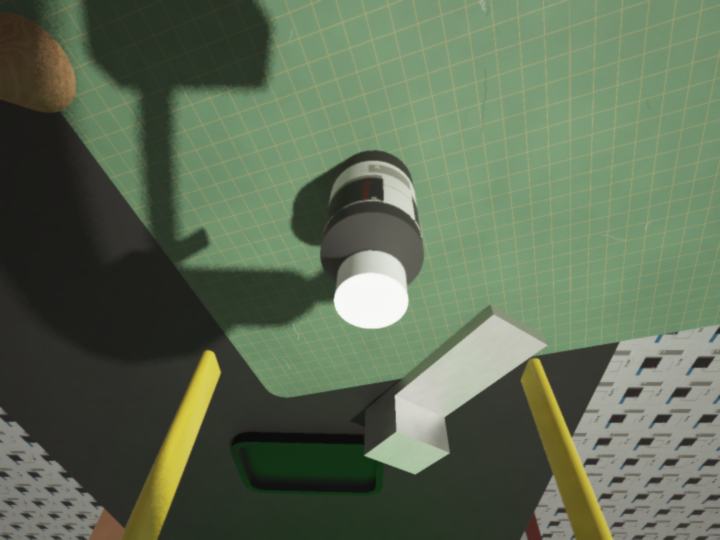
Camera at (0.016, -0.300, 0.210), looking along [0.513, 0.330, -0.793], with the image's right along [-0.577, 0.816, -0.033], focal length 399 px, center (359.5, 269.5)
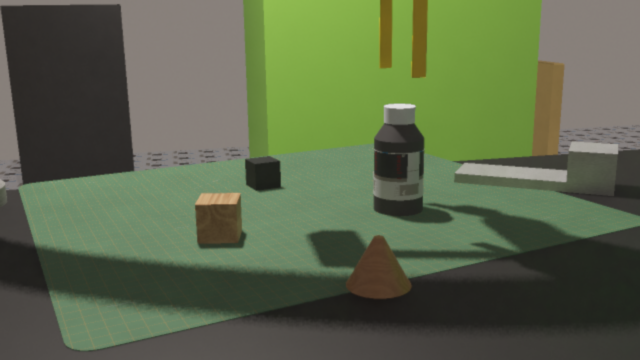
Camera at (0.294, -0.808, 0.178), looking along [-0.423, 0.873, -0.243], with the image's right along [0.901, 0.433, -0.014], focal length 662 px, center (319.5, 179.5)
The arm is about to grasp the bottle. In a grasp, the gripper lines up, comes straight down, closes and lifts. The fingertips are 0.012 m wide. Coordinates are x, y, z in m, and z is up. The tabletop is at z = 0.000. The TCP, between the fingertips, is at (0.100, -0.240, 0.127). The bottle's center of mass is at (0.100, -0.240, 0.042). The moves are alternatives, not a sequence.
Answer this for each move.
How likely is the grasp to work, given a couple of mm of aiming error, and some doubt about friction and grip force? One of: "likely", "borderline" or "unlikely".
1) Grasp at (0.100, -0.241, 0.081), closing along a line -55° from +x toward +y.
likely
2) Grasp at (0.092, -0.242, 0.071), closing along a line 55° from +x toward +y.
likely
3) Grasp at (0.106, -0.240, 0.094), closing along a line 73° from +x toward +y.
borderline
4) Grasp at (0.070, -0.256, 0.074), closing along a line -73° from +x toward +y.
unlikely
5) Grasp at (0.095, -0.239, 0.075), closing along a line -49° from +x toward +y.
likely
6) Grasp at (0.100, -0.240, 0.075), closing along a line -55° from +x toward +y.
likely
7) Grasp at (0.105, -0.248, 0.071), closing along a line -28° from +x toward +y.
likely
